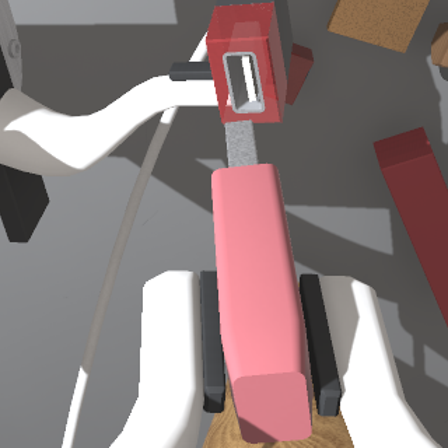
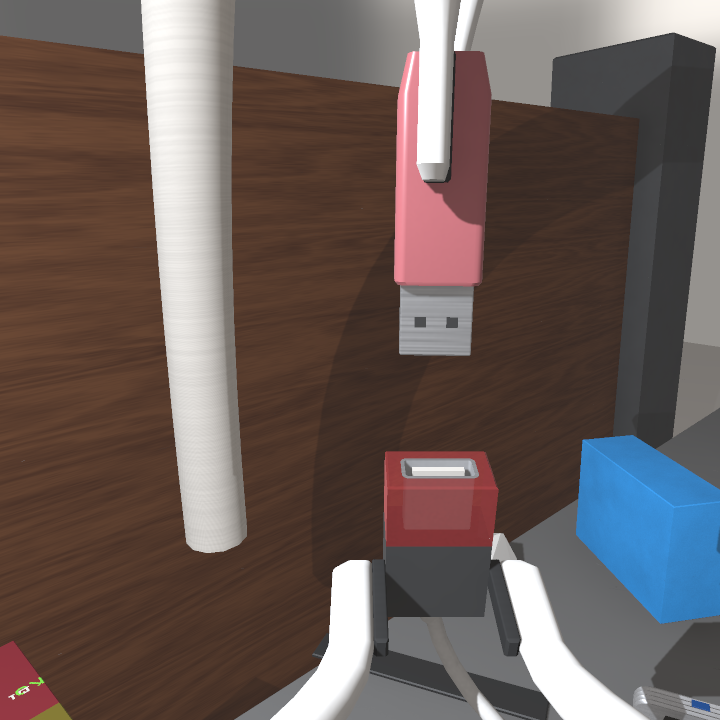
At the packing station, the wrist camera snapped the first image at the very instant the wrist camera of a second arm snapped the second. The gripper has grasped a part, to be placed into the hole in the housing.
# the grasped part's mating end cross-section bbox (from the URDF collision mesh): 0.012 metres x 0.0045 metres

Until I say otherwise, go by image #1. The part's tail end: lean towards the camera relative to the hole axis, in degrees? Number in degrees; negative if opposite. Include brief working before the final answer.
If it were straight, the part would be seen about 40° from end-on
It's seen about 38° from end-on
Its tail end leans 40 - 38 = 2° nearer to the camera, so its leading end points further from the camera
Final answer: +2

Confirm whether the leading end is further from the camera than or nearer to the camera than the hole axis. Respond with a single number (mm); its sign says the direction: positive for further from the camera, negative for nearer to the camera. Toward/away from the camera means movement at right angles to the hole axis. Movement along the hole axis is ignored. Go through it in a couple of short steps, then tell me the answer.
Image #1: leading end at (242, 149), hole at (243, 82)
Image #2: leading end at (433, 353), hole at (439, 468)
Let g be the gap along the axis, d the offset away from image #1's camera, and s the offset to the right in image #1
s ≈ 2.0 mm
In image #1 it looks 10.7 mm out along the axis: 0.59 g + 0.81 d - 0.01 s = 10.7
In image #2 it looks 19.4 mm out along the axis: 0.83 g - 0.09 d + 0.55 s = 19.4
Solving: g = 21.8 mm, d = -2.6 mm
Final answer: -2.6

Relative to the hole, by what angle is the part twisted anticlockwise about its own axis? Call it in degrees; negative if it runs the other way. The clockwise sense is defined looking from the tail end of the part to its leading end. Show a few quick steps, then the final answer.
Across its leading end, its midline runs from (228, 151) to (256, 148)
Matched to the hole, that would run from (228, 151) to (255, 147)
So it's rolled about 2° clockwise
Final answer: -2

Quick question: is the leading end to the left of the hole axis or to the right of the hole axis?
Right

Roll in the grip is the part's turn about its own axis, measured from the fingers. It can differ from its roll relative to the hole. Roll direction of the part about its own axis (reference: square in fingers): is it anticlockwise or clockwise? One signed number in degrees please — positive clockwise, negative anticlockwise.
-10
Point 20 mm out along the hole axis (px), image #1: (229, 151)
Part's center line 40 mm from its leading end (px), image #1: (267, 358)
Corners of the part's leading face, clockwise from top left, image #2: (398, 349), (467, 350), (470, 356), (399, 355)
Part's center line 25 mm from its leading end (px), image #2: (439, 202)
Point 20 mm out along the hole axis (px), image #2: (445, 369)
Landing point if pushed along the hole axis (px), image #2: (428, 460)
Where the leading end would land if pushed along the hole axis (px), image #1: (256, 74)

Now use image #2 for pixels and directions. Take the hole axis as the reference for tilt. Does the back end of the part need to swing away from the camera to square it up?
No

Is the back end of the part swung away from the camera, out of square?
Yes

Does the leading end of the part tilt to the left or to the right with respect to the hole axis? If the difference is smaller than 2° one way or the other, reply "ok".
ok
